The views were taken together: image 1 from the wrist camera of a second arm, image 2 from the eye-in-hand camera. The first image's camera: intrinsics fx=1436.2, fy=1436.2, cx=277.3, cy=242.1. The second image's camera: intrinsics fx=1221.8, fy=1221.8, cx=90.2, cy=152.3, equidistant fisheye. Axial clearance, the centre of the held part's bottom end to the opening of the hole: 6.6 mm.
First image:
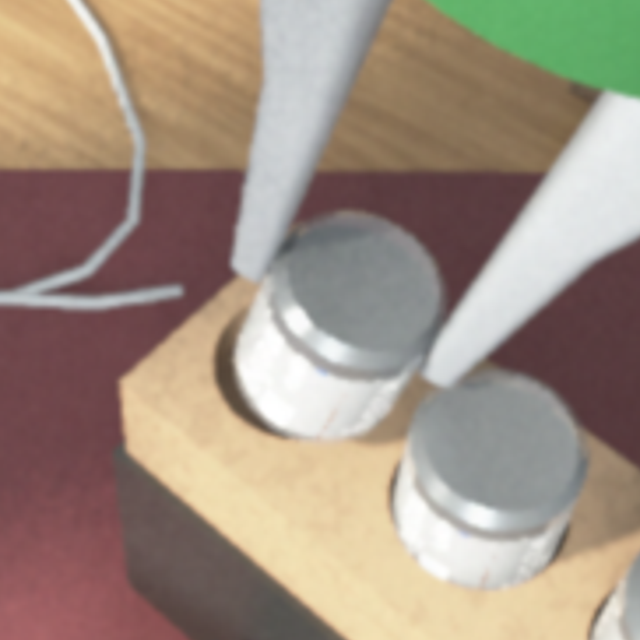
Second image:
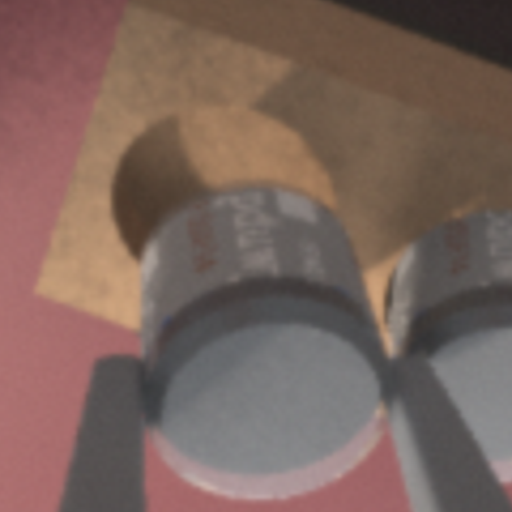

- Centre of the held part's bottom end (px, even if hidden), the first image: (312, 374)
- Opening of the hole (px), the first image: (298, 363)
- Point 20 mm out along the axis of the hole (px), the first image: (304, 301)
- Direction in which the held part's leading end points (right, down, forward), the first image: [-0.23, 0.53, 0.82]
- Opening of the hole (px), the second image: (221, 209)
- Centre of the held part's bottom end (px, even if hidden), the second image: (246, 267)
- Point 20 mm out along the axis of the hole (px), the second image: (200, 290)
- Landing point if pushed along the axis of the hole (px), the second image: (252, 241)
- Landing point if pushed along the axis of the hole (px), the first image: (310, 393)
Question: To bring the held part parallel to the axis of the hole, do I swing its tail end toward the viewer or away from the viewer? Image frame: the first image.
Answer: Away
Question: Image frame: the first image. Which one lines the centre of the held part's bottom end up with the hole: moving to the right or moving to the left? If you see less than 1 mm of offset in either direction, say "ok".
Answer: Left
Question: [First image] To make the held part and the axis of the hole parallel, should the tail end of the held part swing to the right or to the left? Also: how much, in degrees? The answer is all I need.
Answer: Left, 12°
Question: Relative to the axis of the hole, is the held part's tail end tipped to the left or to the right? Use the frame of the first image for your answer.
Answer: Right
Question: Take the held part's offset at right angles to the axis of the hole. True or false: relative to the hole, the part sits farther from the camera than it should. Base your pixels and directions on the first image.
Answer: False
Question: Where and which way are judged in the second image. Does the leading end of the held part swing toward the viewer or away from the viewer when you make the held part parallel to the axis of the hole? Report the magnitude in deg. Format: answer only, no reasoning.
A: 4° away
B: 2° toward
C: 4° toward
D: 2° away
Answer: C
